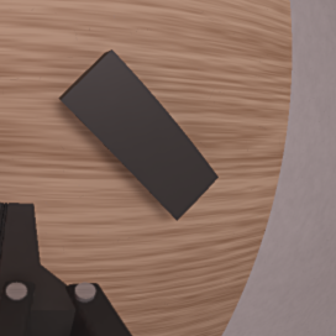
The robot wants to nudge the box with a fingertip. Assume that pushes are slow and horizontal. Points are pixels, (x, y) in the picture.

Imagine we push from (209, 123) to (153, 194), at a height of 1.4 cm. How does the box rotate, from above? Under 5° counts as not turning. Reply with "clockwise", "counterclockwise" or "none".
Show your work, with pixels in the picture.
In the picture, it goes mostly down.
The center of mass is at (144, 140).
The push's line passes right of the center of mass.
Pushing down, right of the center of mass, turns it clockwise.
Answer: clockwise
